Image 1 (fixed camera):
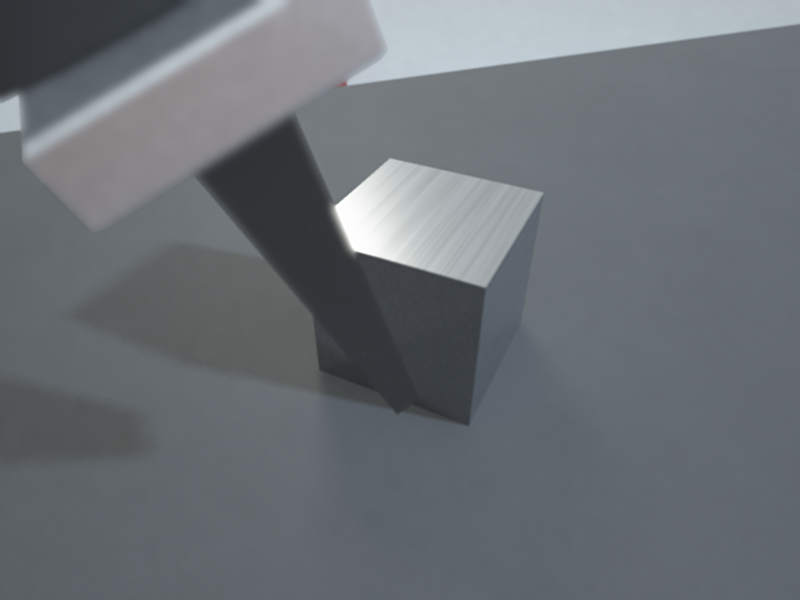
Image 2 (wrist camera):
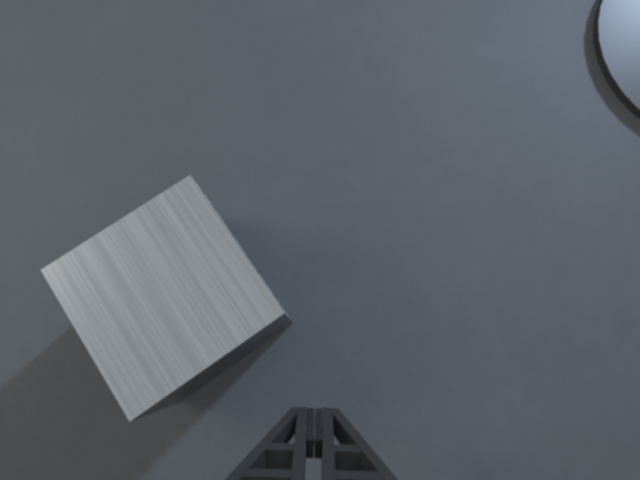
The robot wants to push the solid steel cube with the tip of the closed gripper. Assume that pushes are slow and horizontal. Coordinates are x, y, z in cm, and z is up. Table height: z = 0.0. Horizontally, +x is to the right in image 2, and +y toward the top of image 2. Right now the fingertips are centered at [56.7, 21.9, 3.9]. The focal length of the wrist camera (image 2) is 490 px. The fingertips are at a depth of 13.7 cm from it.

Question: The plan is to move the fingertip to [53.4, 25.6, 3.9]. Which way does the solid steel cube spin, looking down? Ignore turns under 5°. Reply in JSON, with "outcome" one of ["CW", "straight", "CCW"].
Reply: {"outcome": "CCW"}
